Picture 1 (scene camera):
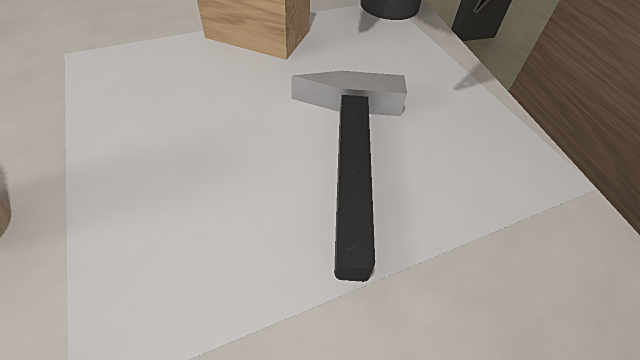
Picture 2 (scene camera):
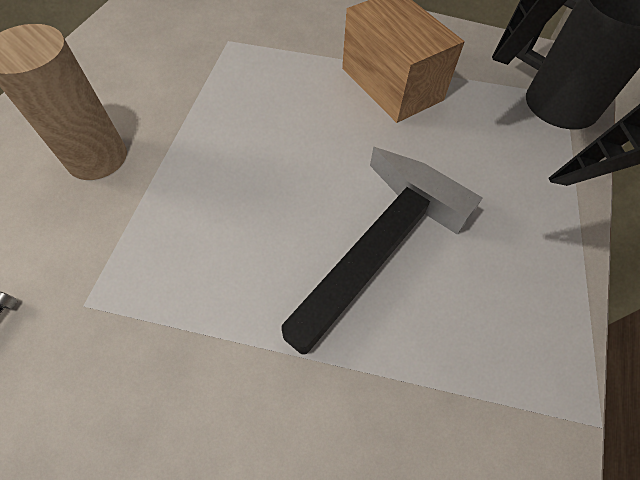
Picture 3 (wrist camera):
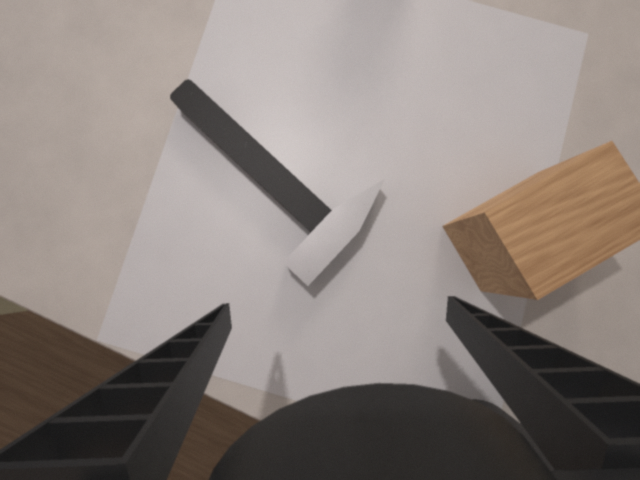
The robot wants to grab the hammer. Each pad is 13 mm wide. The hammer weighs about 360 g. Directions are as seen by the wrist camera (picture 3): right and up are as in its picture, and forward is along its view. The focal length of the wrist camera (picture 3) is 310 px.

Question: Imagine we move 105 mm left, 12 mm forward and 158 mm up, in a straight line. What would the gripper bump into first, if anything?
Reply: Nothing

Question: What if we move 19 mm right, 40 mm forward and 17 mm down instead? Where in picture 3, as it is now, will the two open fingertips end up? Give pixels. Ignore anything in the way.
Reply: (281, 327) and (451, 321)

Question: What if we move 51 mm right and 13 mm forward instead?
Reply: (336, 309) and (533, 303)

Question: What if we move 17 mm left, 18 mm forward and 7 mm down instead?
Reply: (208, 320) and (401, 314)

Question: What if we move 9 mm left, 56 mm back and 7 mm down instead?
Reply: (146, 386) and (492, 373)

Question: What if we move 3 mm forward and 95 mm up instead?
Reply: (232, 119) and (444, 113)

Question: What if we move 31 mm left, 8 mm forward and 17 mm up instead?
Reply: (174, 277) and (379, 270)
